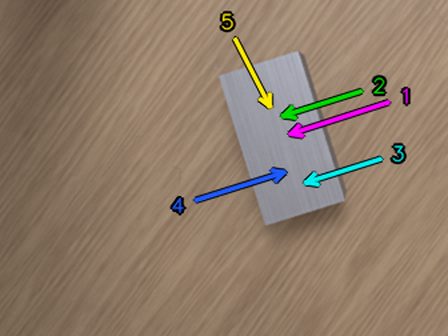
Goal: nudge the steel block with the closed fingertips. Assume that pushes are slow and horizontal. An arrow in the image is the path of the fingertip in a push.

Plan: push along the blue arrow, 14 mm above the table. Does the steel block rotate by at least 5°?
Yes.

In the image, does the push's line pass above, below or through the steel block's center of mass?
Below it

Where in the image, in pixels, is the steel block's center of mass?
(285, 135)

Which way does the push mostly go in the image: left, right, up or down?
right

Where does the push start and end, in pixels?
From (196, 200) to (284, 172)
